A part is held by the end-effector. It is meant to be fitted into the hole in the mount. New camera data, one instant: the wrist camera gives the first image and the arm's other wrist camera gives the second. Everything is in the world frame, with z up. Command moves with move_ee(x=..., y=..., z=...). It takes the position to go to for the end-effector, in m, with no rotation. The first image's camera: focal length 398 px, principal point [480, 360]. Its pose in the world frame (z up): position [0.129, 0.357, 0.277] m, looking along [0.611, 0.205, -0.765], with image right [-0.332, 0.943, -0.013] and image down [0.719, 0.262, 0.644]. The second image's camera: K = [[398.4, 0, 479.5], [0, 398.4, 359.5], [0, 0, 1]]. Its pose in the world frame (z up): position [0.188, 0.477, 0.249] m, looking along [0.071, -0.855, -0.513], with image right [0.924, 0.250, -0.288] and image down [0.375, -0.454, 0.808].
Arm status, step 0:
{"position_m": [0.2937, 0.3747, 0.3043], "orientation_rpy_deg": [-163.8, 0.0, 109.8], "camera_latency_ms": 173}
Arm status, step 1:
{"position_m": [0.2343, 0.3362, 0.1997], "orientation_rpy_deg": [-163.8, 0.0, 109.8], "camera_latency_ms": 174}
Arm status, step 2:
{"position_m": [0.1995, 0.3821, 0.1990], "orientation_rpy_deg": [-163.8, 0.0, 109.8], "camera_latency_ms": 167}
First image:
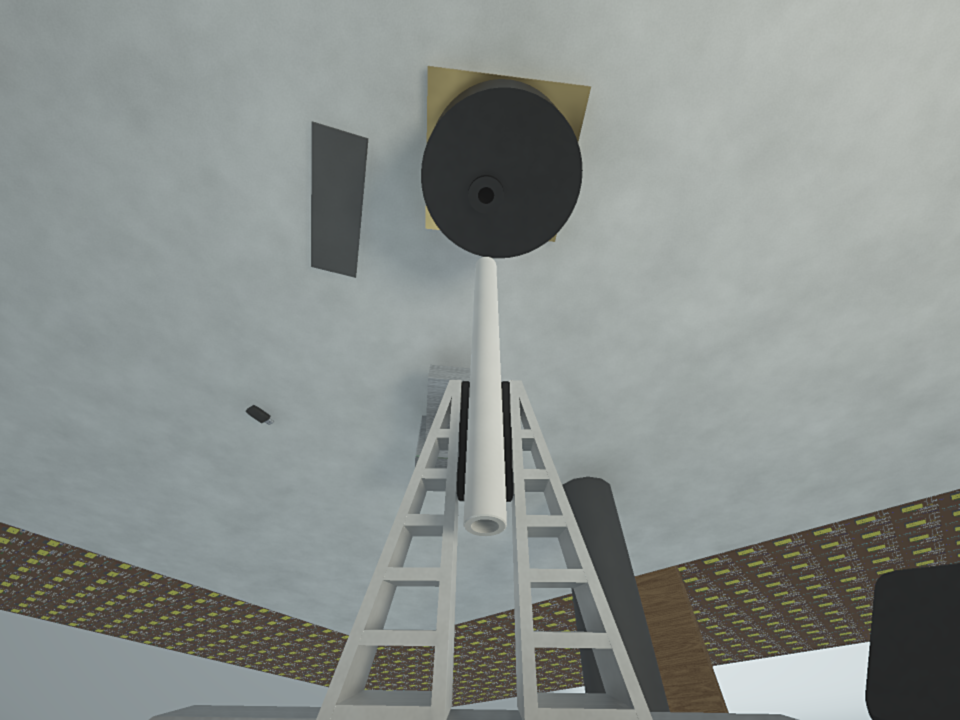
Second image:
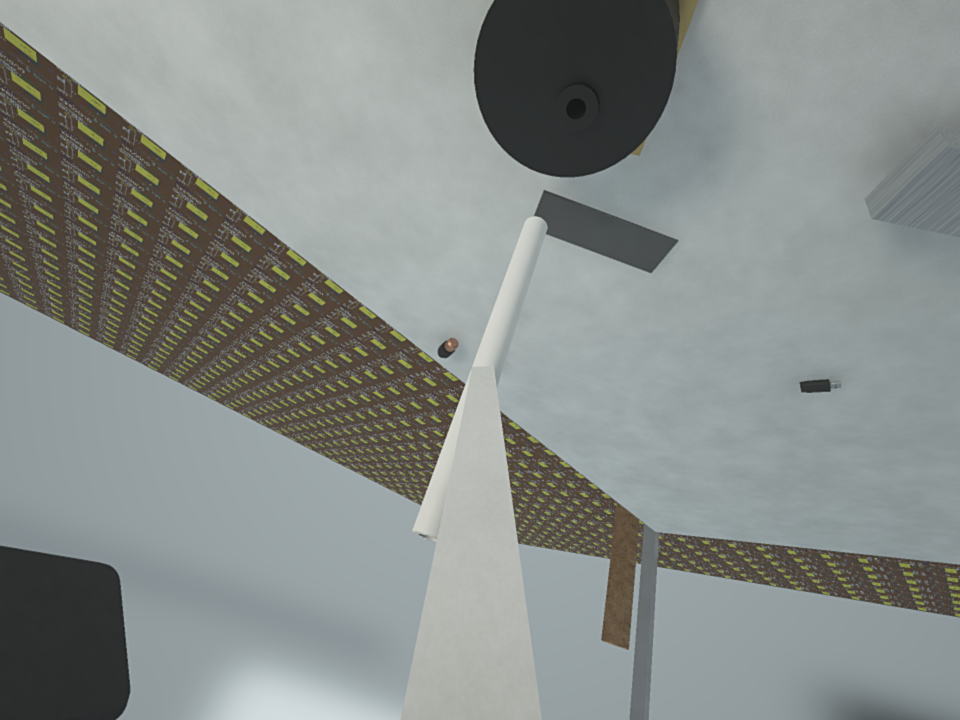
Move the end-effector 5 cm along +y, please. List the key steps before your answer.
Now at [0.1995, 0.3821, 0.1990]
Move by [0.0000, 0.0500, 0.0000]
x: 0.1995 + 0.0000 = 0.1995
y: 0.3821 + 0.0500 = 0.4321
z: 0.1990 + 0.0000 = 0.1990
Final answer: move_ee(x=0.1995, y=0.4321, z=0.1990)
